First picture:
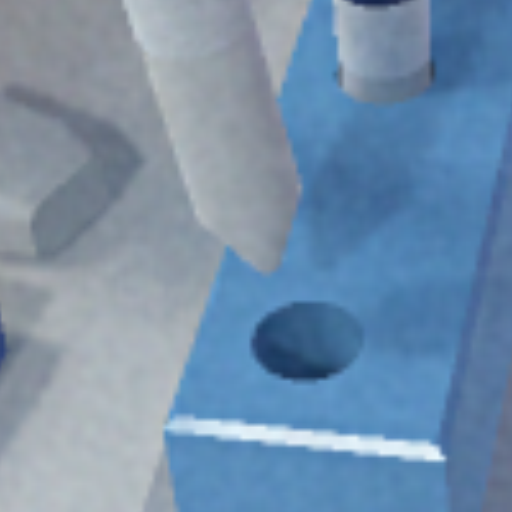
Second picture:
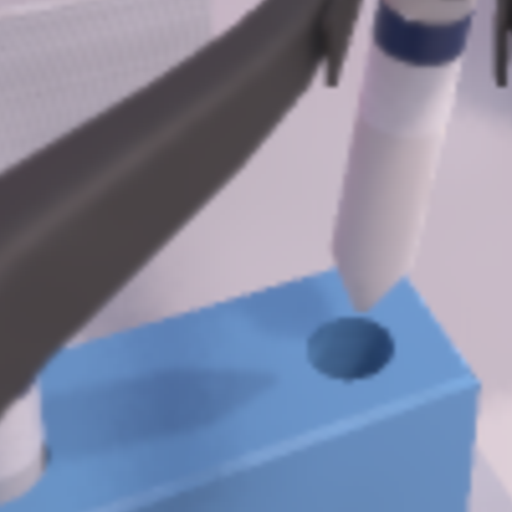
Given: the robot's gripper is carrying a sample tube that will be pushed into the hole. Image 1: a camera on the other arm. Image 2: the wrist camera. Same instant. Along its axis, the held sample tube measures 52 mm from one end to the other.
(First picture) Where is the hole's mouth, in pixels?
(307, 340)

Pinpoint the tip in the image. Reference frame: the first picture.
(268, 263)

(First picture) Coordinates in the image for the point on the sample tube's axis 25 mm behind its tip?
(195, 27)

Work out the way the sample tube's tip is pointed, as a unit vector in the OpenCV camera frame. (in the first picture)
[0.21, 0.69, 0.70]

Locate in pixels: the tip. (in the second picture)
(361, 304)

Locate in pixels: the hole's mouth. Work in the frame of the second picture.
(350, 347)

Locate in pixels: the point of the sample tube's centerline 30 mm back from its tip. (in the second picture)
(411, 71)

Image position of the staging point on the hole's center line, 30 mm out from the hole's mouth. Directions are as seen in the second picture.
(361, 112)

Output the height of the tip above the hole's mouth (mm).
8.2 mm

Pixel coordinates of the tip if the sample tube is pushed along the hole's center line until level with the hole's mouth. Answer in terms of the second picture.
(358, 364)

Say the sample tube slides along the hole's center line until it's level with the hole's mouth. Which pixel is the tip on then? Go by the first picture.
(276, 336)

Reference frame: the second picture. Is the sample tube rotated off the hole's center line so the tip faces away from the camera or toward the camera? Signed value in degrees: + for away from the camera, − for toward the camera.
+4

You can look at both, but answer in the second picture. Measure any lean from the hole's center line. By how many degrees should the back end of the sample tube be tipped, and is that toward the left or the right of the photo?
7°, toward the left.

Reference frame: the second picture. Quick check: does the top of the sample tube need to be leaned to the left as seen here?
Yes.

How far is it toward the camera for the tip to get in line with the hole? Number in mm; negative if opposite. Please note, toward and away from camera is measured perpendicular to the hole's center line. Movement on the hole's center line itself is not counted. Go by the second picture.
-2.5

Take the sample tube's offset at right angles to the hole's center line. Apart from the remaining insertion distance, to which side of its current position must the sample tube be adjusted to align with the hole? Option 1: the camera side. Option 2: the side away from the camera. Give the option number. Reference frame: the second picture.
2

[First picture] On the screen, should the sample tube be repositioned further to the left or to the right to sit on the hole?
It should be repositioned further to the right.

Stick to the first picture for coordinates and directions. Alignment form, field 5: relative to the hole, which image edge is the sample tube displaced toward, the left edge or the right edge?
Left edge

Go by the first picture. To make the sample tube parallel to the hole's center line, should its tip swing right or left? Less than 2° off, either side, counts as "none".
Left

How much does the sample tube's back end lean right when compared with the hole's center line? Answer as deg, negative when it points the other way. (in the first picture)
-8
